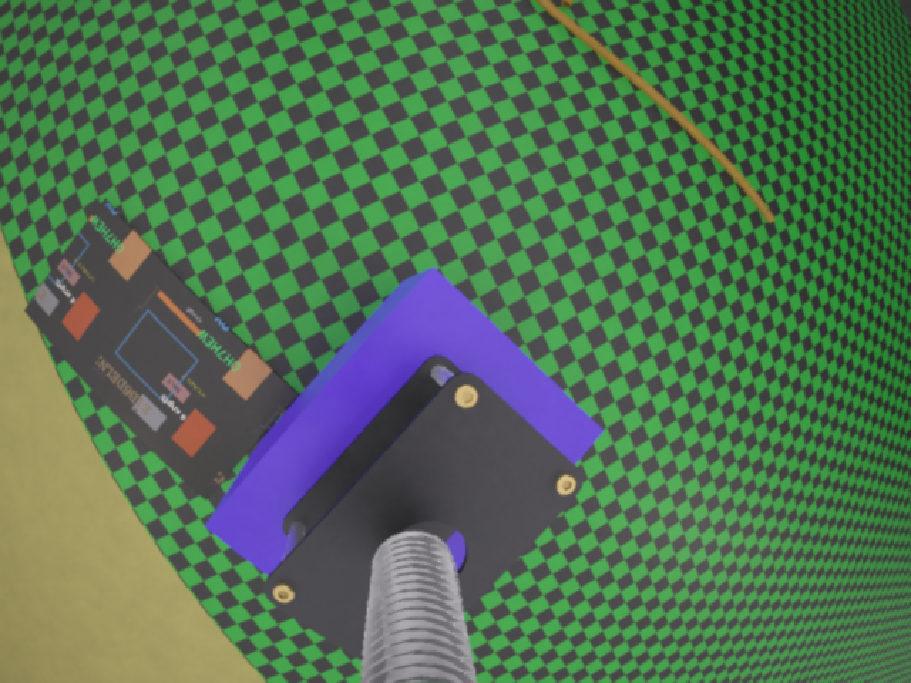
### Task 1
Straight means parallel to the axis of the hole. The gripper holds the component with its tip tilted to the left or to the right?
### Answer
The tip is tilted to the right.

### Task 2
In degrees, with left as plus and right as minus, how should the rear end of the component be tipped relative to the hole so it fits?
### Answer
-5.8°

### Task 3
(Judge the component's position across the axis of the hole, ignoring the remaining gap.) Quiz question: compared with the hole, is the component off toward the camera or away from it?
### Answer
Toward it

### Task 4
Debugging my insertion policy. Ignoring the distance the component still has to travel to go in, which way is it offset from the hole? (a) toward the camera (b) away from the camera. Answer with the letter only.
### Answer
a

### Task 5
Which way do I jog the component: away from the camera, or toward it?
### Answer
away

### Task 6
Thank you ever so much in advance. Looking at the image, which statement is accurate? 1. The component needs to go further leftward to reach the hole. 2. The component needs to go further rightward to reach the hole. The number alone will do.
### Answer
2

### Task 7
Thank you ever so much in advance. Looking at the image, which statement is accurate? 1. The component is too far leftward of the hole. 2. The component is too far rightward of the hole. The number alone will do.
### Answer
1

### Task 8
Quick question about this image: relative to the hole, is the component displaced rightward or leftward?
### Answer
It's displaced leftward.
